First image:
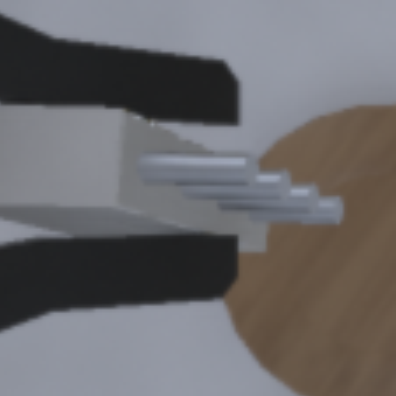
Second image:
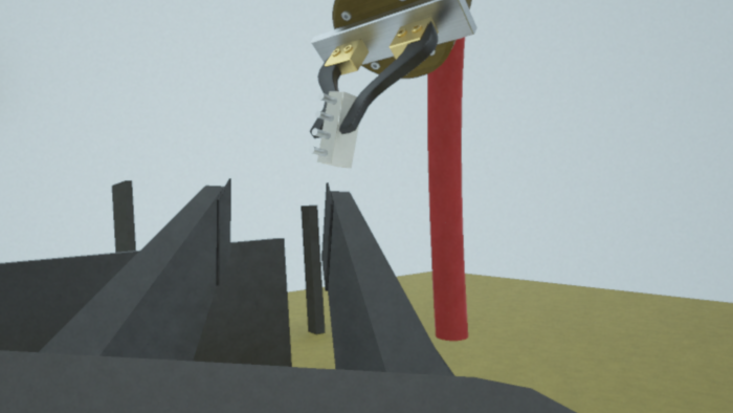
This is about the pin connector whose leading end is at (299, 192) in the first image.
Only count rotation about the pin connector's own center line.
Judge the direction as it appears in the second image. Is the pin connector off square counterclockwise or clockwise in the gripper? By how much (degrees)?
10° clockwise
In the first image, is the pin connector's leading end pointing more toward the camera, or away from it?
Toward
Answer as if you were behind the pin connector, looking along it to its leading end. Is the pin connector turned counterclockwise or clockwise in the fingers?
Counterclockwise
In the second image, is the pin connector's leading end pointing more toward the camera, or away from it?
Toward
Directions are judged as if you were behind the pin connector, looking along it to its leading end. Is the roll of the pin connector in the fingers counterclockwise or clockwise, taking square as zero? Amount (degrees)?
10° counterclockwise
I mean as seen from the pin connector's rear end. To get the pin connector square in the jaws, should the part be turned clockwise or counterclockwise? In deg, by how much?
10° clockwise
